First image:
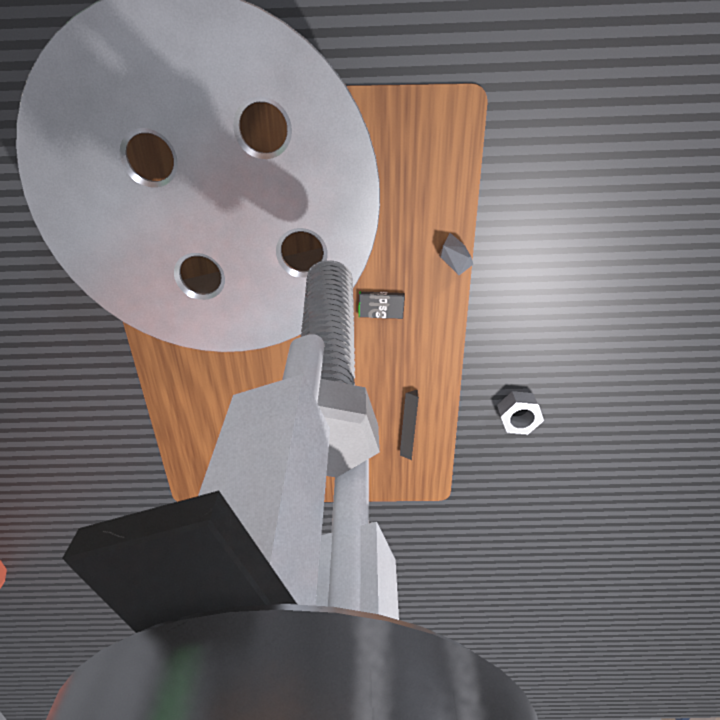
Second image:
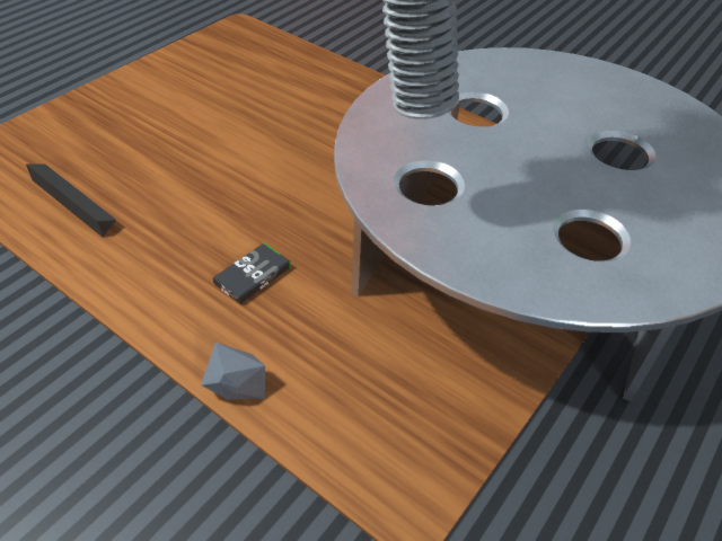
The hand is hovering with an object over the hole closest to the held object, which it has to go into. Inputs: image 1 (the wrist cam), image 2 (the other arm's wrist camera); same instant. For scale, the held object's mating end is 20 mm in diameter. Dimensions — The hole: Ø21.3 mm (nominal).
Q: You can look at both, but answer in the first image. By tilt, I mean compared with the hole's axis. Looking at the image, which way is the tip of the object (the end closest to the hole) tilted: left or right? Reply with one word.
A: left

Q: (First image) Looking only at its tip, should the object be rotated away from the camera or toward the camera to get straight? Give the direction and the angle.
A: Away from the camera, 10°

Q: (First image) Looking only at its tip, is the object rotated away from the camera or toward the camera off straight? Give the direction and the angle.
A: Toward the camera, 10°

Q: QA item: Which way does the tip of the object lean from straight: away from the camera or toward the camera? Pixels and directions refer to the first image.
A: The tip leans 10° toward the camera.

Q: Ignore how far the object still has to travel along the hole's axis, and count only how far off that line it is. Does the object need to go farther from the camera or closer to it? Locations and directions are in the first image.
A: Farther from the camera, by 8.2 mm.

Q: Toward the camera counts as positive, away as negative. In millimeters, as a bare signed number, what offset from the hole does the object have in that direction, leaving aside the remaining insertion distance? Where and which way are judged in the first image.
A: 8.2

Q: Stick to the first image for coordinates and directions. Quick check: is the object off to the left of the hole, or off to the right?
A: It's off to the right.

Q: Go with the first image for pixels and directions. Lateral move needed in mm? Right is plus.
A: -14.6 mm

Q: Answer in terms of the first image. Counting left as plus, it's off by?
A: -14.6 mm
